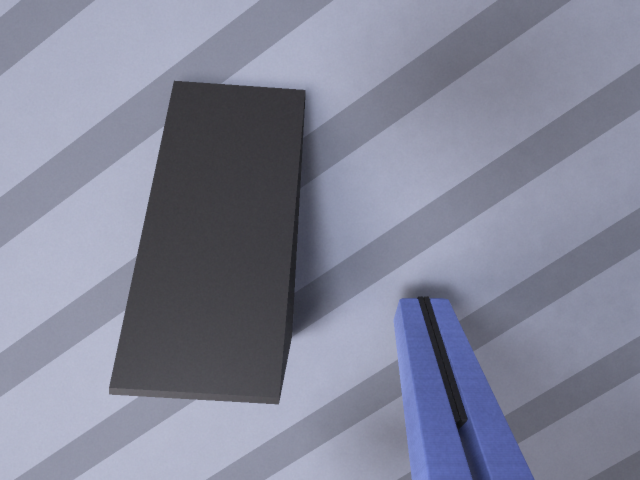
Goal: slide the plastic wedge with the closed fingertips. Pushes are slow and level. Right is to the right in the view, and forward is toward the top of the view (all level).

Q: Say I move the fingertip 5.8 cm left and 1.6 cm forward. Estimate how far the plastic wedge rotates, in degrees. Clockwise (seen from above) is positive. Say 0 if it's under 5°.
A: 0
